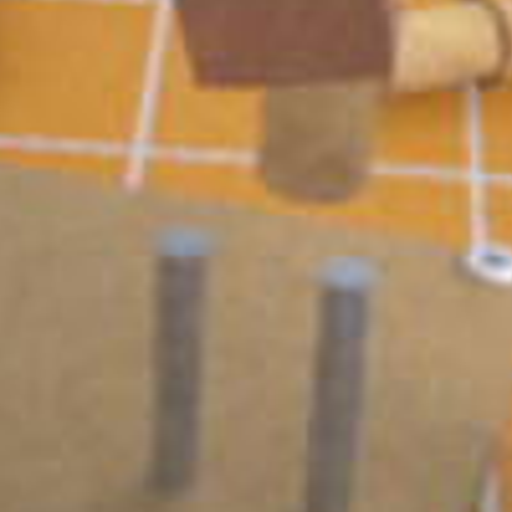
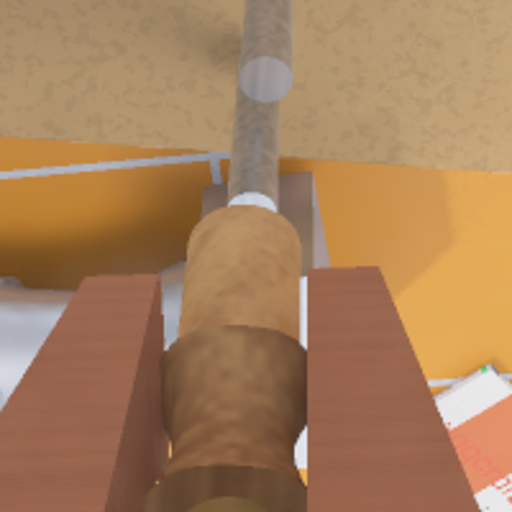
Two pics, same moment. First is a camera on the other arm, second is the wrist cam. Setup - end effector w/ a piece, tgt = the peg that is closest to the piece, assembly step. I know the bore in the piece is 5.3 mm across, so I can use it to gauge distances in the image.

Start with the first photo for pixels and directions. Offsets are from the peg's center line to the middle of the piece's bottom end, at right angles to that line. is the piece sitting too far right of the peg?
no
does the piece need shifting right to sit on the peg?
yes
